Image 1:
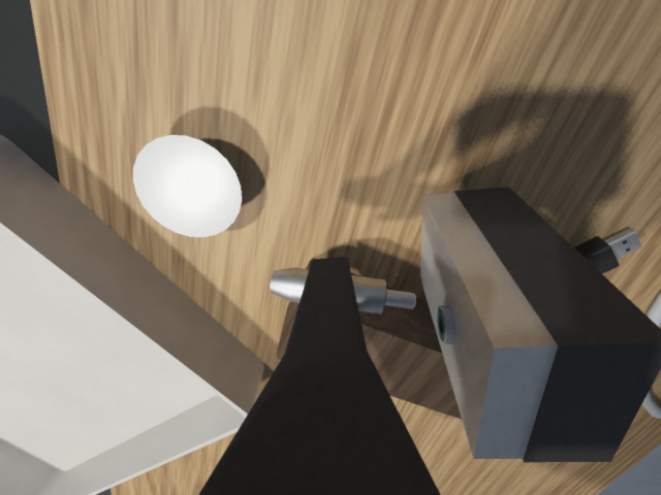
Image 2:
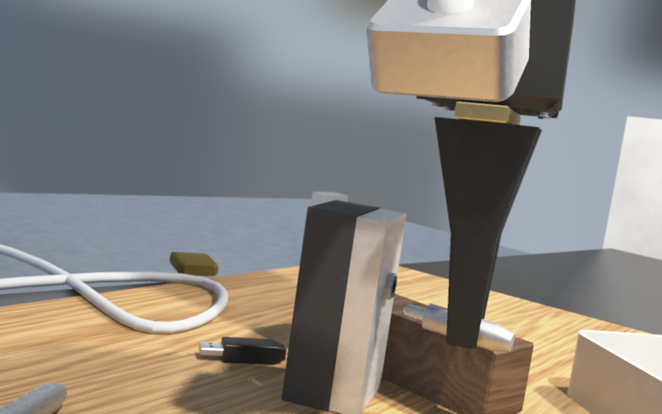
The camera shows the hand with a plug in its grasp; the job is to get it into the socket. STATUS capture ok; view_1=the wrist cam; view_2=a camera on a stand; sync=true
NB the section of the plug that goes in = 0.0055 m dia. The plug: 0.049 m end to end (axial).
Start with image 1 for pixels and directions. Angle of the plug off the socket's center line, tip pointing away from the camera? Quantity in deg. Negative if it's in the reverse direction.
6
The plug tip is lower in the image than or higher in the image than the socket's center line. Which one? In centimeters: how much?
0.8 cm higher
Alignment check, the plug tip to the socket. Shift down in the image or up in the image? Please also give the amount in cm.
0.8 cm down
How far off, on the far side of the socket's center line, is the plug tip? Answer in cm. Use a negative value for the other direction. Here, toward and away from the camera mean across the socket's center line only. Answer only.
0.4
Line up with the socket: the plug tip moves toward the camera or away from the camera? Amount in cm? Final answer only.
0.4 cm toward
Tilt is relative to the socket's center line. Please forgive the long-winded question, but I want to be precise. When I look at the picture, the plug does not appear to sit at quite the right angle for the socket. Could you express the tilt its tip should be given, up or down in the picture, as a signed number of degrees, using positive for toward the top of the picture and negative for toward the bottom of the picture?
+10°
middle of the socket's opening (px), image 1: [440, 324]
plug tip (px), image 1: [414, 301]
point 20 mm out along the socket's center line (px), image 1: [379, 326]
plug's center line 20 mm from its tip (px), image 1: [356, 293]
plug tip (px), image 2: [405, 309]
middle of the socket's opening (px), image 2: [394, 286]
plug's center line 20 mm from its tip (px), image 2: [446, 322]
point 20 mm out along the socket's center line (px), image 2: [437, 295]
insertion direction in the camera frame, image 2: [-0.95, -0.17, 0.28]
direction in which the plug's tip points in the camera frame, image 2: [-0.86, -0.22, 0.45]
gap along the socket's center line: 0.7 cm
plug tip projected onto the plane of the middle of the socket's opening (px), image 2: [389, 305]
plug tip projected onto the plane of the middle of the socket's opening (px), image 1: [436, 300]
